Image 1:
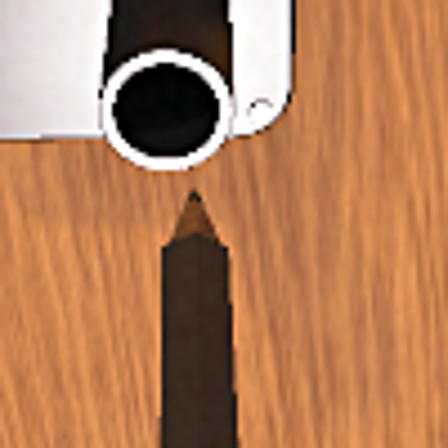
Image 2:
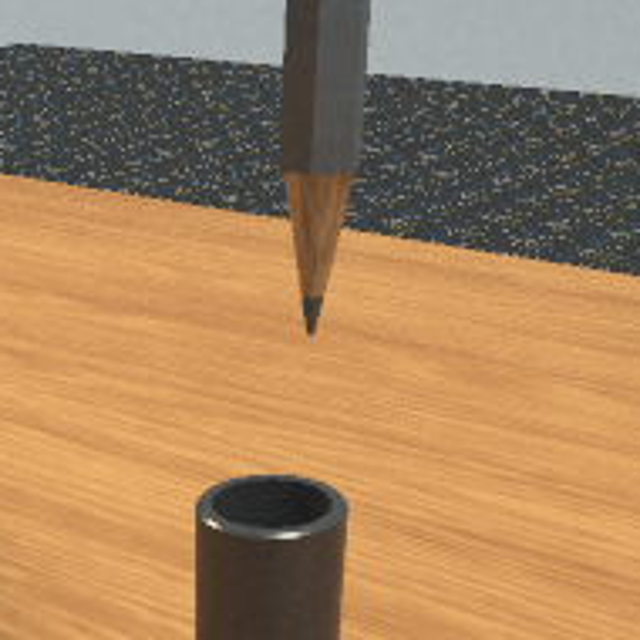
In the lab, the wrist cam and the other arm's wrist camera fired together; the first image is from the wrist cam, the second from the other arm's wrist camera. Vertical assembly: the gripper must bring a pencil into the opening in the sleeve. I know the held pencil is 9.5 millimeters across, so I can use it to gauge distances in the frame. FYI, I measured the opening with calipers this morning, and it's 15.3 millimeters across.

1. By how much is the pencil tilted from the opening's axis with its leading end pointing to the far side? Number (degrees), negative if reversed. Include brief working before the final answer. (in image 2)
If it were straight, the pencil would be seen about 72° from end-on
It's seen about 73° from end-on
Its rear end leans 73 - 72 = 1° to the far side, so its leading end points to the near side
Answer: -1

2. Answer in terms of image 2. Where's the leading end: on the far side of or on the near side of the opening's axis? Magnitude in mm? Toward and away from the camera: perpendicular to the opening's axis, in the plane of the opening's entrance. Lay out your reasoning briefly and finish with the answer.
Image 2: leading end at (310,333), opening at (271,502)
Image 1: leading end at (193,192), opening at (166,111)
Let g be the gap along the axis, d the offset away from image 2's camera, and s the offset to the right in image 2
s ≈ 4.0 mm
In image 2 it looks 20.0 mm out along the axis: 0.91 g + 0.41 d = 20.0
In image 1 it looks 10.5 mm out along the axis: 0.43 g - 0.62 d + 0.65 s = 10.5
Solving: g = 21.1 mm, d = 1.9 mm
Answer: 1.9 mm to the far side
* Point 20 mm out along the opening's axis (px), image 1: (163,176)
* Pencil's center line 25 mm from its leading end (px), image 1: (195,289)
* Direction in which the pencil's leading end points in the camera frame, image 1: [-0.02, -0.57, 0.82]
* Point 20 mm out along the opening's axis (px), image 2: (276,348)
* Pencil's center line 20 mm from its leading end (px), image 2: (320,156)
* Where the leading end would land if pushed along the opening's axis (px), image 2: (302,497)
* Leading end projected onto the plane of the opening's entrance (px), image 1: (194,122)
